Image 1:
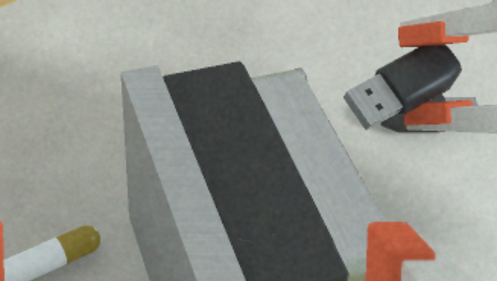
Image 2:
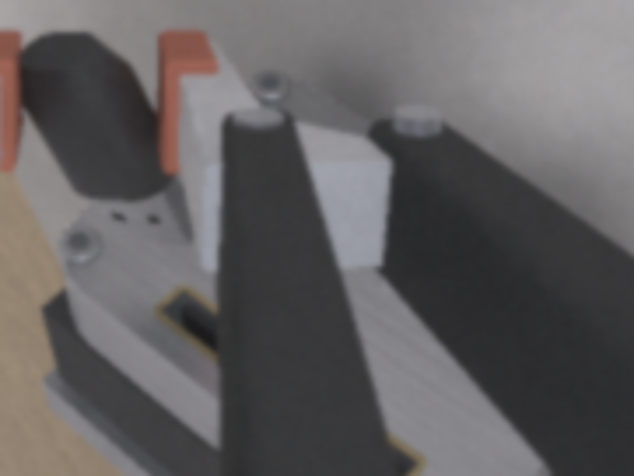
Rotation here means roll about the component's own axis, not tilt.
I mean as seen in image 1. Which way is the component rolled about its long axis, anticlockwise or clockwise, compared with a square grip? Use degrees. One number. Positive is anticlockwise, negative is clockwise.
24

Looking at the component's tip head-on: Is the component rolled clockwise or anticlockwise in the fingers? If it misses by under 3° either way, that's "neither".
Anticlockwise

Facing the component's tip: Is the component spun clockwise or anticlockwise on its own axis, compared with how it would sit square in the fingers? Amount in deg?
Anticlockwise, 24°
